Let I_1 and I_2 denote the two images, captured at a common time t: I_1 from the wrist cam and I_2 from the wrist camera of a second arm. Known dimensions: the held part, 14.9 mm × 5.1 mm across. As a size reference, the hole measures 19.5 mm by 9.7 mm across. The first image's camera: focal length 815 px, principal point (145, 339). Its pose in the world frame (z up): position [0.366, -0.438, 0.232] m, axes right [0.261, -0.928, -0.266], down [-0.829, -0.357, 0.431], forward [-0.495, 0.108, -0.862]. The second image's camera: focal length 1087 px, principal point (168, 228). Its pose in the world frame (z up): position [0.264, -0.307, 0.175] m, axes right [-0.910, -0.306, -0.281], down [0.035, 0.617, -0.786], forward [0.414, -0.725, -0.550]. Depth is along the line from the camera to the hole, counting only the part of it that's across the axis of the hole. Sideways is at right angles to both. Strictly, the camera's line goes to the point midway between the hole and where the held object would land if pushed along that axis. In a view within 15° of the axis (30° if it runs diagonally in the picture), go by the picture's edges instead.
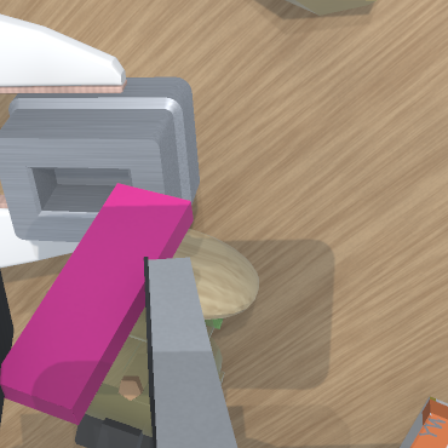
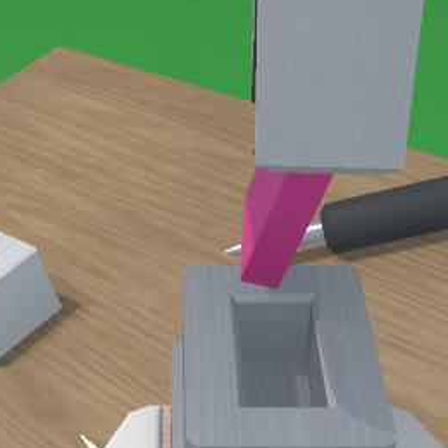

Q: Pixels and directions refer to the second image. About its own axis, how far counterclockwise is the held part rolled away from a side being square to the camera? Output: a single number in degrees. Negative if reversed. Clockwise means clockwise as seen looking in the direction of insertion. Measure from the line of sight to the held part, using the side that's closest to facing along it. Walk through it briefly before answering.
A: Across its leading end, its midline runs from (241, 238) to (278, 246)
Square to the camera, that would run from (242, 234) to (277, 249)
So it's rolled about 16° counterclockwise
=> 16
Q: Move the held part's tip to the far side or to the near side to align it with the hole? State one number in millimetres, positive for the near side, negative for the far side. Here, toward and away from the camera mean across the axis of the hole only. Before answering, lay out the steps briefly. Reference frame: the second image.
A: The second image: leading end at (260, 242), hole at (280, 346)
The first image: leading end at (155, 201), hole at (82, 193)
Let g be the gap along the axis, d the offset away from the second image's camera, and s the offset to the right in the second image
s ≈ -3.4 mm
In the second image it looks 13.6 mm out along the axis: 0.76 g + 0.65 d + 0.01 s = 13.6
In the first image it looks 12.5 mm across the axis (right is positive): 0.89 d + 0.45 s = 12.5
Solving: g = 4.5 mm, d = 15.8 mm
=> 15.8
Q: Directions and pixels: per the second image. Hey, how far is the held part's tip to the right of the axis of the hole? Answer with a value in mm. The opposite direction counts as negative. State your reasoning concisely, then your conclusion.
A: Leading end at (260, 242), hole at (280, 346)
Gap along the axis ≈ 4.4 mm
Pushed straight in, it lands at (258, 268)
Its miss has a component of 26.5 px left
Scale that way ≈ 7.78 px/mm
Offset = 26.5 / 7.78 = 3.4 mm
=> -3.4
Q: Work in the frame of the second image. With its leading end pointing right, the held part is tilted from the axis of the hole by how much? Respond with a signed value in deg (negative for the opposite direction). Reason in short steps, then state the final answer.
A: Leading end at (260, 242)
10 mm back along its center line: (282, 191)
If it were straight, that would be at (264, 178)
The difference has a component of 19.6 px right
At about 7.91 px/mm, that's 19.6 / 7.91 = 2.5 mm
Its tail end leans asin(2.5 / 10) = 14° that way, so its leading end points left
=> -14
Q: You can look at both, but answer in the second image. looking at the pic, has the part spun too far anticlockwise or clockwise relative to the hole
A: clockwise
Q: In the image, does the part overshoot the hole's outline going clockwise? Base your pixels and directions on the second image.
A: Yes.
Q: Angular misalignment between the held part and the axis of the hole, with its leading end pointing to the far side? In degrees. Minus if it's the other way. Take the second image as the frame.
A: 12
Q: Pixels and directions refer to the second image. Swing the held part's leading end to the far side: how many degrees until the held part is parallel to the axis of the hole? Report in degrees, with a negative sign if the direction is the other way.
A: -12
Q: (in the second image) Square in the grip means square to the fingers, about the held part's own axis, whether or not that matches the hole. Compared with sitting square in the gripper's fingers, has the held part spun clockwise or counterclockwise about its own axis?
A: Counterclockwise
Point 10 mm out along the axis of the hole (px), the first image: (66, 222)
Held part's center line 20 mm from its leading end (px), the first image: (106, 282)
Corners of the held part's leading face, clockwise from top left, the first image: (117, 182), (190, 200), (193, 220), (122, 202)
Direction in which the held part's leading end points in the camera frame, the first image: [0.43, -0.78, 0.46]
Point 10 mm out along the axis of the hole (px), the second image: (285, 282)
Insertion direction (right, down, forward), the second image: [0.00, 0.82, 0.57]
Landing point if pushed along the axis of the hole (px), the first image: (160, 188)
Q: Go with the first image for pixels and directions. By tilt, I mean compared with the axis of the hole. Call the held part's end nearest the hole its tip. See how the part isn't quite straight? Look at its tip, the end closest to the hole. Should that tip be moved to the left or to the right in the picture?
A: Left
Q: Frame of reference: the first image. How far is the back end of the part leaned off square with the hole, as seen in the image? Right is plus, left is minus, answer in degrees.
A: -5°
